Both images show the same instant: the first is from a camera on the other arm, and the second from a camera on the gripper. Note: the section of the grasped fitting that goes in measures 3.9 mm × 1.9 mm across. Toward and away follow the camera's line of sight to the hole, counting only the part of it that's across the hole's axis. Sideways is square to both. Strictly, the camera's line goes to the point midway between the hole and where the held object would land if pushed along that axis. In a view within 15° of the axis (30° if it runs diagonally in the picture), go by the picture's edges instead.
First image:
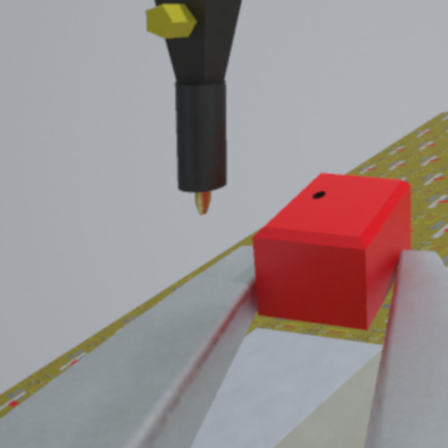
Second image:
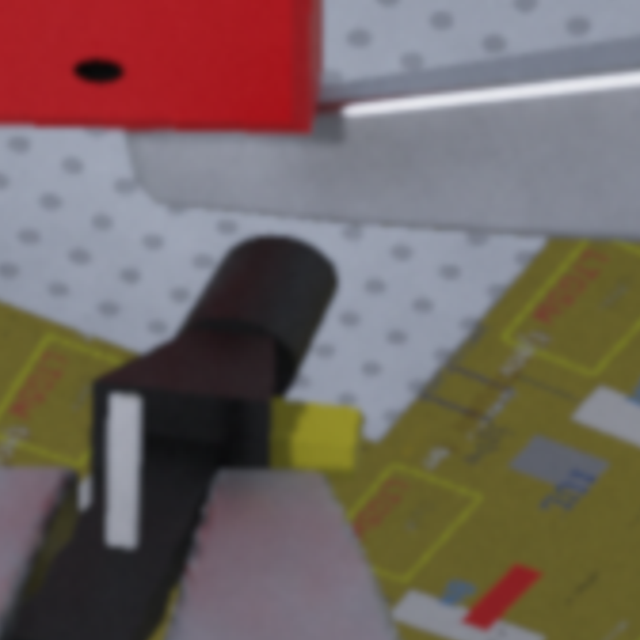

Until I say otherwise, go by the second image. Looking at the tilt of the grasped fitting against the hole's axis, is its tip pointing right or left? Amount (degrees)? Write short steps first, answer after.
Tip at [290, 255]
50 mm back along its center line: [127, 554]
If it were straight, that would be at [223, 573]
The difference has a component of 95.8 px left
At about 17.26 px/mm, that's 95.8 / 17.26 = 5.6 mm
Its tail end leans asin(5.6 / 50) = 6° that way, so its tip points right
Final answer: Right, 6°

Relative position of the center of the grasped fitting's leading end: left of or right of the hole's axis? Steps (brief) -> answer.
Tip at [290, 255], hole at [98, 71]
Gap along the axis ≈ 1.2 mm
Pushed straight in, it lands at [292, 249]
Its miss has a component of 242.5 px right
Scale that way ≈ 12.73 px/mm
Offset = 242.5 / 12.73 = 19.0 mm
Final answer: Right

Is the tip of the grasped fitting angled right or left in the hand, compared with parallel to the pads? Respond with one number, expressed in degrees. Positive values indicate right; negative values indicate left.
6

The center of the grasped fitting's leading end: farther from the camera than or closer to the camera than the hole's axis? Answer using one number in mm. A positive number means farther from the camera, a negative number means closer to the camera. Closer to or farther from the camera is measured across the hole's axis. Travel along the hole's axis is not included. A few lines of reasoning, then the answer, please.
The second image: tip at [290, 255], hole at [98, 71]
The first image: tip at [203, 213], hole at [319, 195]
Let g be the gap along the axis, d the offset away from the second image's camera, and s the offset to the right in the second image
s ≈ 19.1 mm
In the second image it looks 5.6 mm out along the axis: 0.33 g + 0.93 d - 0.16 s = 5.6
In the first image it looks -2.1 mm out along the axis: 0.93 g + 0.25 d - 0.28 s = -2.1
Solving: g = 1.1 mm, d = 8.9 mm
Final answer: 8.9

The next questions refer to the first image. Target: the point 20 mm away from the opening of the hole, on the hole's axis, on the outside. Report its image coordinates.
[314, 87]

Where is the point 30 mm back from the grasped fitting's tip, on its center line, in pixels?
[199, 31]

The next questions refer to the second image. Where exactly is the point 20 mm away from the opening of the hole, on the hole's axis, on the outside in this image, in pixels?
[52, 154]

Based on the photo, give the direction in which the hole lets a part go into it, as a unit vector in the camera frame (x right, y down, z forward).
[0.04, -0.33, 0.94]

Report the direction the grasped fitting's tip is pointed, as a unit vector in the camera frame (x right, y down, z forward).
[0.16, -0.31, 0.94]

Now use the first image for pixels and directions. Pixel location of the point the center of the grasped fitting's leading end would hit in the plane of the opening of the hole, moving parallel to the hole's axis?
[204, 220]

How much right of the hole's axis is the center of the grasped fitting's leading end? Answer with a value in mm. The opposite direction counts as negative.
-19.8

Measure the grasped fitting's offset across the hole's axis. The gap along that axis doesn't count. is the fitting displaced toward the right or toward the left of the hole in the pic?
toward the left

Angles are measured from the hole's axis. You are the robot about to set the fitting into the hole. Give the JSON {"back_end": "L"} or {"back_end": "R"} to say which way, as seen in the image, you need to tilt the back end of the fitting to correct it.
{"back_end": "L"}
